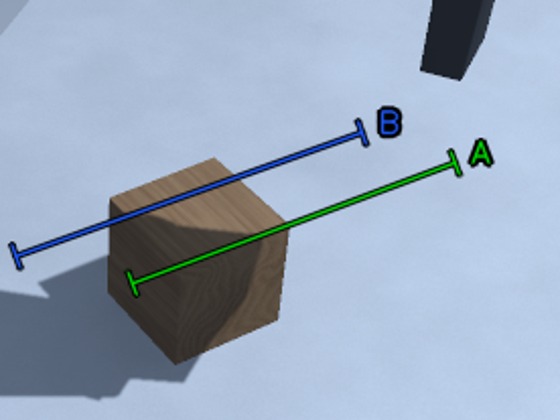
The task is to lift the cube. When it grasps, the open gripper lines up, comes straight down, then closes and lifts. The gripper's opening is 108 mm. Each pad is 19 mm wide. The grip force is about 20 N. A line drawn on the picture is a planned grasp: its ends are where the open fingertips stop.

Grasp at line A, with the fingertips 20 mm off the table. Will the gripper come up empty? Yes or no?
No
